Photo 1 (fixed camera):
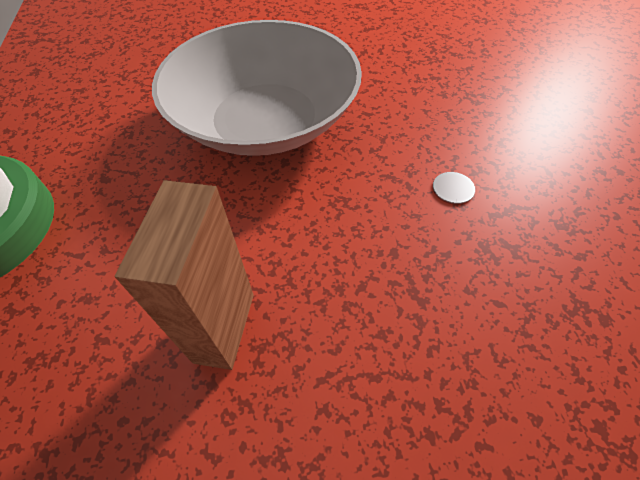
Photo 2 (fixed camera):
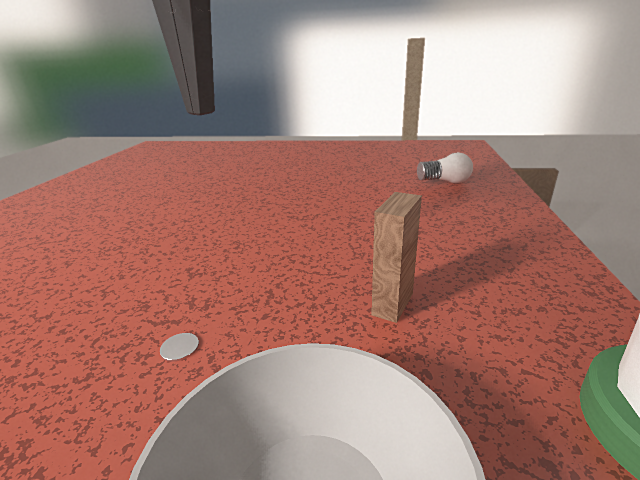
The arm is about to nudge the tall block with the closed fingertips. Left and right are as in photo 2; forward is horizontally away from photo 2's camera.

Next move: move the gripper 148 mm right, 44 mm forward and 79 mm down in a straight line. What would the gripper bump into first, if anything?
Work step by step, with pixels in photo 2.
Path of the gripper's tip: (201, 113) to (395, 190)
Height above the table: 140 mm to 61 mm
Nothing is in the way.
Answer: Nothing
